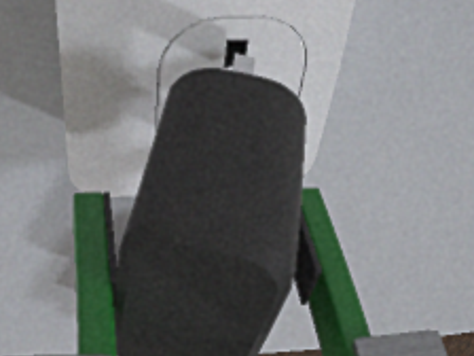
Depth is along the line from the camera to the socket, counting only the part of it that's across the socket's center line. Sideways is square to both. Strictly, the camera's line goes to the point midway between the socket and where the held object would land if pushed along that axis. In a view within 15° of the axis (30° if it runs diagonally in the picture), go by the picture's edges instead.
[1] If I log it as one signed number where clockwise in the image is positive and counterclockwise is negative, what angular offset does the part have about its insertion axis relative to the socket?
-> 3°
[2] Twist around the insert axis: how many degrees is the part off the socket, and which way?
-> 3°, clockwise
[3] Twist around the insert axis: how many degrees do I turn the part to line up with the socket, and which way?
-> 3°, counterclockwise
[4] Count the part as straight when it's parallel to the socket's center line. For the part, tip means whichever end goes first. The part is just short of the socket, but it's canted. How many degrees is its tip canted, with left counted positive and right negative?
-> -18°
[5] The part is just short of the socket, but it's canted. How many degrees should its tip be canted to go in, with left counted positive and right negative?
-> +18°
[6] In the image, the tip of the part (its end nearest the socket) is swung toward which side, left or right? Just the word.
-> right
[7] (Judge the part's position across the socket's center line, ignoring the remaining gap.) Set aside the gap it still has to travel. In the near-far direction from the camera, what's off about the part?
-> It's too far from the camera.
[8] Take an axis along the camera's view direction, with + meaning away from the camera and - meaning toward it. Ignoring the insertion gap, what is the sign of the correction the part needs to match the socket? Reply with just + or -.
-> -
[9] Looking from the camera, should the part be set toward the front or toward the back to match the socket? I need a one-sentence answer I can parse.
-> It should be set toward the front.
